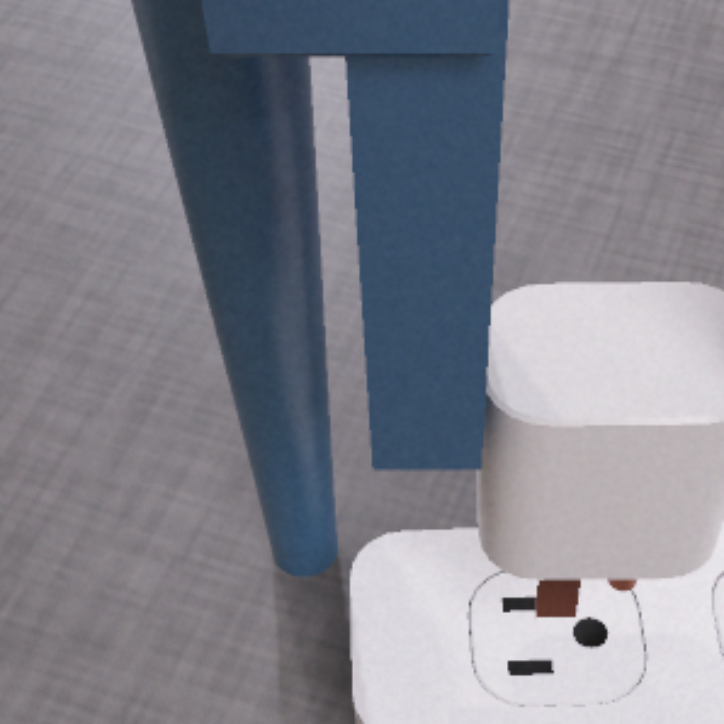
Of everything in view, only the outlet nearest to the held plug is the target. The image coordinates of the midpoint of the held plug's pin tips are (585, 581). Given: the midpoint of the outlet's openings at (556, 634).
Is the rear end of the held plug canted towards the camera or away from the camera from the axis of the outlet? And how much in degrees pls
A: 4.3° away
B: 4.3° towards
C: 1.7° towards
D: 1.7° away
D

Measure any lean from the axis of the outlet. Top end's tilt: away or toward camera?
away

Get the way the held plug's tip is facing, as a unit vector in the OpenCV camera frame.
[0.02, 0.53, 0.85]

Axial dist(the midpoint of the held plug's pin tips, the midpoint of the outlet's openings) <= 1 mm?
no

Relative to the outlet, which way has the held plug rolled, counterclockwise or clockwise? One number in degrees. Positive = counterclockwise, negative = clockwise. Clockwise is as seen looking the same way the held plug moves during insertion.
-2.7

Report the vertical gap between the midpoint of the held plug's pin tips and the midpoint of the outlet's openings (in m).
0.0185 m

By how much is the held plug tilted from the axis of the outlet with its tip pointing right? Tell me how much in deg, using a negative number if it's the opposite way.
1.4

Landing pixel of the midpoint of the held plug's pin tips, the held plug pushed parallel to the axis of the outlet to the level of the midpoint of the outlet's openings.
(573, 638)

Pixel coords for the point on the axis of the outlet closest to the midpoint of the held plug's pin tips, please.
(566, 576)

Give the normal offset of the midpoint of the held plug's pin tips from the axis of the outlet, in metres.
0.0030 m

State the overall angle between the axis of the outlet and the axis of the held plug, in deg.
2.3°
